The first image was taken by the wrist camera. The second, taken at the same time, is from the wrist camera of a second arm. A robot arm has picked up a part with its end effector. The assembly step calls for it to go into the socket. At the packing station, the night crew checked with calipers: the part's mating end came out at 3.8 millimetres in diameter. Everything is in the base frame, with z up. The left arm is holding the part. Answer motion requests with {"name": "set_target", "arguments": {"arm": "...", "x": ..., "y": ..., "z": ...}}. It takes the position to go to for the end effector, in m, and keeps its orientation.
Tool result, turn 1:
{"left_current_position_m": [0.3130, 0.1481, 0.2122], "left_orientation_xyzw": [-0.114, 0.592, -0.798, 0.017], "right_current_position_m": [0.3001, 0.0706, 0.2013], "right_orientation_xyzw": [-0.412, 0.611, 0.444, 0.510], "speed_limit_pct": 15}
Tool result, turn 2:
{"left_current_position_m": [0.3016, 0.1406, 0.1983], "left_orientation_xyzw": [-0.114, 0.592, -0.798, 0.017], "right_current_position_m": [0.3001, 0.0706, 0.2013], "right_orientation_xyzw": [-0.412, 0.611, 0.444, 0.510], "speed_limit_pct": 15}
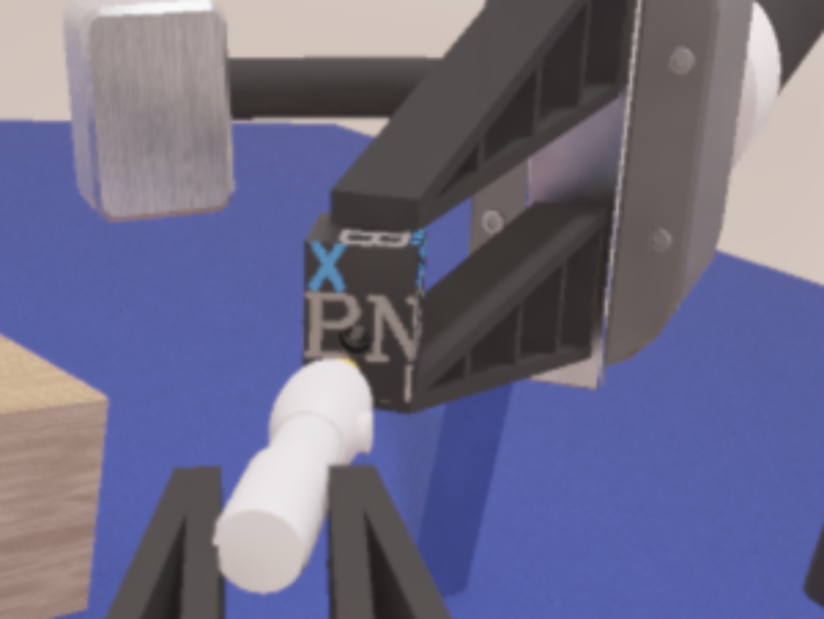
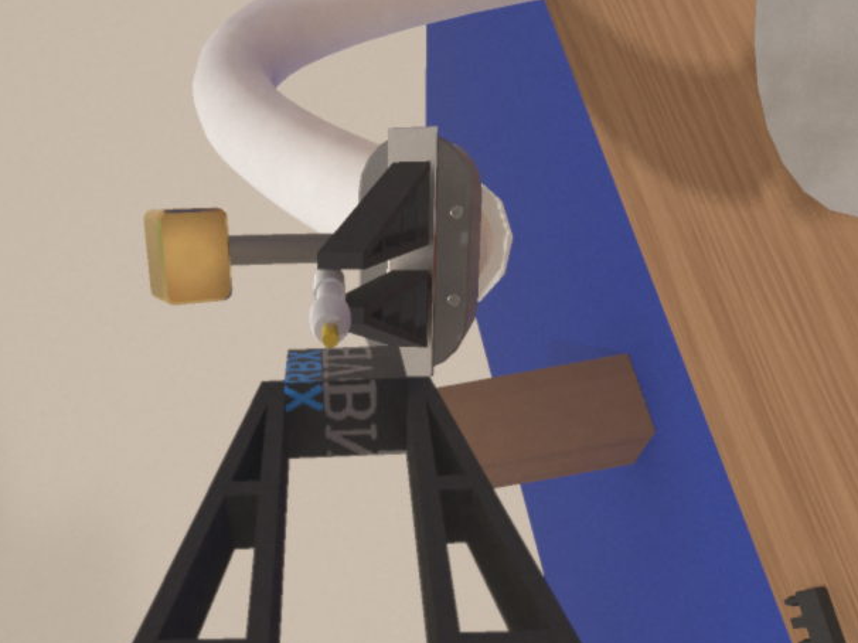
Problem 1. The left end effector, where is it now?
[0.3016, 0.1406, 0.1983]
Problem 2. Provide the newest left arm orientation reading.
[-0.114, 0.592, -0.798, 0.017]
